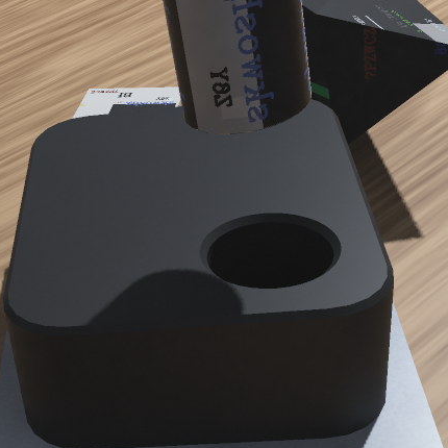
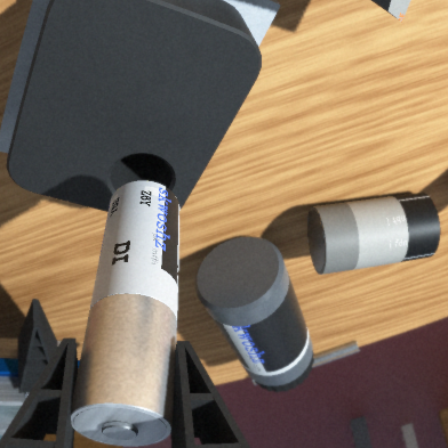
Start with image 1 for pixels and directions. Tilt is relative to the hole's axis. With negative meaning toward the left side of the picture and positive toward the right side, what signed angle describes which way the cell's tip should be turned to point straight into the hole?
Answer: -6°

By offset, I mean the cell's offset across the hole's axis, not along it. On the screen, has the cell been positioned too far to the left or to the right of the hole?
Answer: It has been positioned too far to the left.

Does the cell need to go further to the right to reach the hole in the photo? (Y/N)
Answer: Y

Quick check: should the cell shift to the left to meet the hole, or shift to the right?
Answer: It should shift to the right.

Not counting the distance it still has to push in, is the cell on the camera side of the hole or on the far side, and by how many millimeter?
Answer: On the far side, 8 mm.

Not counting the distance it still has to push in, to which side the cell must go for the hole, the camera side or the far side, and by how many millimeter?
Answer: To the camera side, 8 mm.
